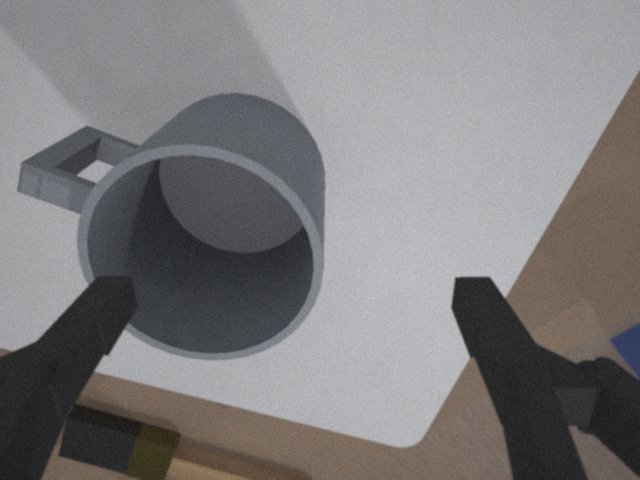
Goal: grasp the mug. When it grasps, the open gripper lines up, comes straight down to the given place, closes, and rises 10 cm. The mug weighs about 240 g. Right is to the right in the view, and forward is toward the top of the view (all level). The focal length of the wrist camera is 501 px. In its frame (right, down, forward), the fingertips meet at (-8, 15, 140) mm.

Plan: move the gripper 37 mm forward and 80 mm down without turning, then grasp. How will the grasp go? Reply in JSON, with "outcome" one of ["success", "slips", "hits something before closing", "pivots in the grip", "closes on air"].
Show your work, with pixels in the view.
Open fingertips: (190, 101) and (418, 100)
Their height above the table: 43 mm
Way in: a finger hits the mug at (149, 151).
Answer: {"outcome": "hits something before closing"}

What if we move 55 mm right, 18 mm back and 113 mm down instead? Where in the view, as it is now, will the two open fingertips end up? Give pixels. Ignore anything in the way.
(330, 200) and (510, 200)

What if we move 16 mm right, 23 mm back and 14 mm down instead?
(208, 329) and (483, 330)

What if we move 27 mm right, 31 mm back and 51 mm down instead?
(258, 289) and (482, 290)

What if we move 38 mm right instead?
(271, 293) and (591, 294)
